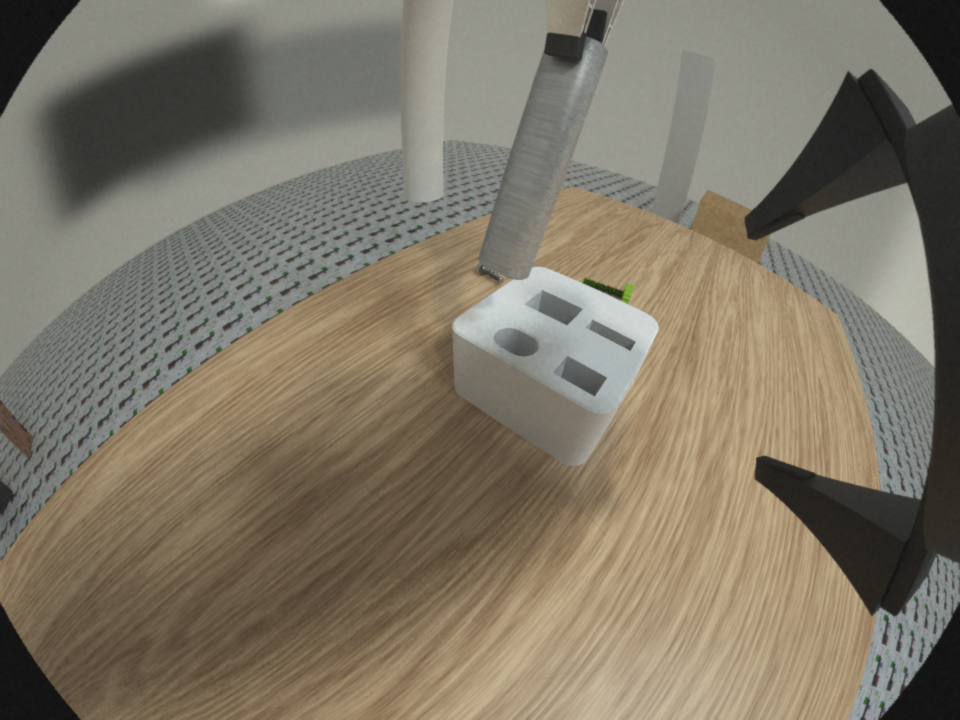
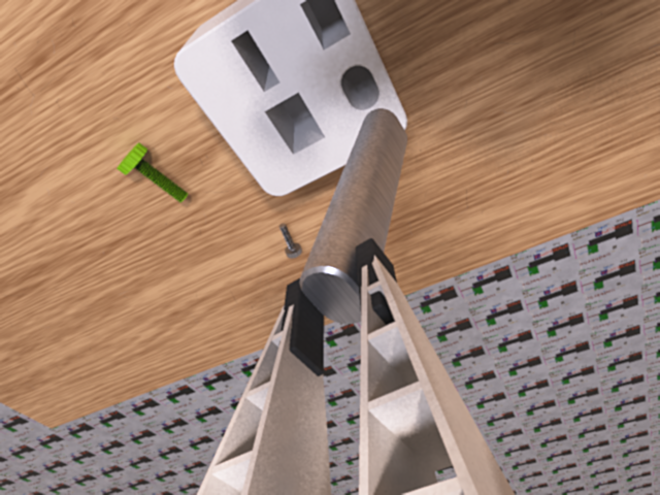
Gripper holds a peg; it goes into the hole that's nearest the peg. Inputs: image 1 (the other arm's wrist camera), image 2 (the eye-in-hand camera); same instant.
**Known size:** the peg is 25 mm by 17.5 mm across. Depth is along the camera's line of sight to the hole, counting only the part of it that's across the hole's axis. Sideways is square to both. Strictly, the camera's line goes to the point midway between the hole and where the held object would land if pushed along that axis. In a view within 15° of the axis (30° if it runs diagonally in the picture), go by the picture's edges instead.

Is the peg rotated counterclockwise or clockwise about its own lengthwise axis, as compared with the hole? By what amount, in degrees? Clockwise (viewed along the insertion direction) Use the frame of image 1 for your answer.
Counterclockwise, 6.4°

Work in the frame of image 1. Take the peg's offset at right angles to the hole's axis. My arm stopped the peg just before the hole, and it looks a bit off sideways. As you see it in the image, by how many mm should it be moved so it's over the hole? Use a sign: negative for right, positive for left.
-10.1 mm

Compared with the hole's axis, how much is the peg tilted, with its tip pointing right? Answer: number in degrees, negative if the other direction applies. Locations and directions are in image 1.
-12.6

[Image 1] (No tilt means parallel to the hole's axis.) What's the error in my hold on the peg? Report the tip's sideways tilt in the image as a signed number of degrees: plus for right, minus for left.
-12.6°

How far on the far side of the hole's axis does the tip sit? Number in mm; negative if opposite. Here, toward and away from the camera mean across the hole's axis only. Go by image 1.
1.1

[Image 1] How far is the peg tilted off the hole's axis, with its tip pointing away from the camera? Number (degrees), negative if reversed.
-10.0
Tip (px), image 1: [502, 269]
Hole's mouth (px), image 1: [516, 340]
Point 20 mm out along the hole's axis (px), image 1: [520, 309]
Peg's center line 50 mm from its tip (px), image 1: [537, 164]
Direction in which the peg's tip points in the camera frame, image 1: [-0.26, 0.77, 0.58]
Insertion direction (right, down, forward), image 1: [-0.03, 0.71, 0.71]
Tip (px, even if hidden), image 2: [385, 131]
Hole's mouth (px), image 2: [360, 89]
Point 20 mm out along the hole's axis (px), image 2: [364, 103]
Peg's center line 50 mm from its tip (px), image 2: [368, 188]
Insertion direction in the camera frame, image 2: [-0.04, -0.64, 0.77]
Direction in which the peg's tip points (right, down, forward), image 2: [0.23, -0.65, 0.73]
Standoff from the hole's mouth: 41.1 mm
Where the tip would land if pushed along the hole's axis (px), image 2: [374, 99]
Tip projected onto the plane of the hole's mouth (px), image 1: [497, 336]

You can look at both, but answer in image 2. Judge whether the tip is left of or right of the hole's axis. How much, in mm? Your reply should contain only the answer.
Right, 5.7 mm

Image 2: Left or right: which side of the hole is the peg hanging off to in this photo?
right
